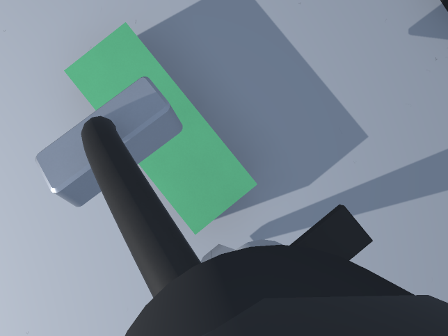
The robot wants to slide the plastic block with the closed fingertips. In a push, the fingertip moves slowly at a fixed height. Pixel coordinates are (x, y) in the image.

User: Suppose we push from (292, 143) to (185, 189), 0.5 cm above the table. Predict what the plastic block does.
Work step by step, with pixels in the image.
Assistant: In the image, it goes mostly left.
The center of mass is at (161, 129).
The push's line passes below the center of mass.
Pushing left, below the center of mass, turns it clockwise.
Answer: It slides, and turns clockwise by about 30° (seen from above).
